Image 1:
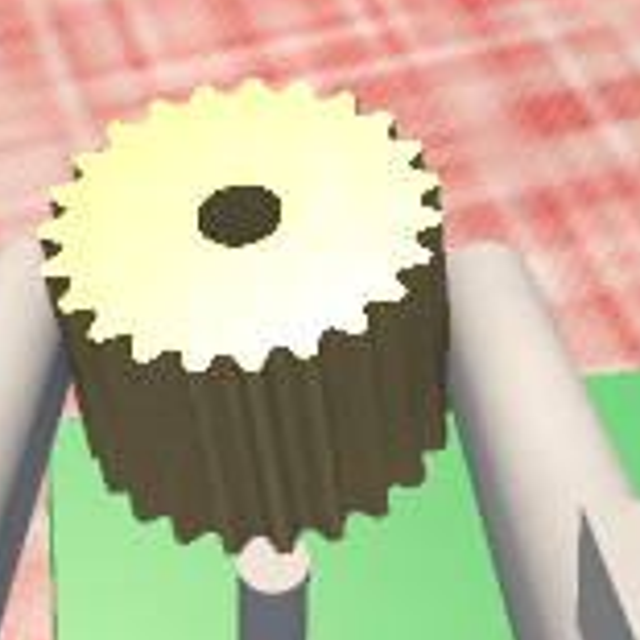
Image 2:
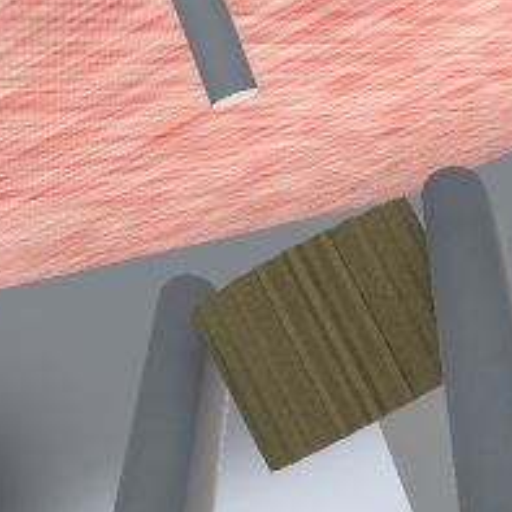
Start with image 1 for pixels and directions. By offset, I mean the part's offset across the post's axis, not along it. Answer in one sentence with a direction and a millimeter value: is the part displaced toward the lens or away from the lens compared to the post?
It is displaced 1 mm away from the lens.
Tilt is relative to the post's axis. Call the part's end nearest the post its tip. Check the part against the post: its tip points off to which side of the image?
Right
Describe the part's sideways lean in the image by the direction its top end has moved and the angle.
Left, 7°
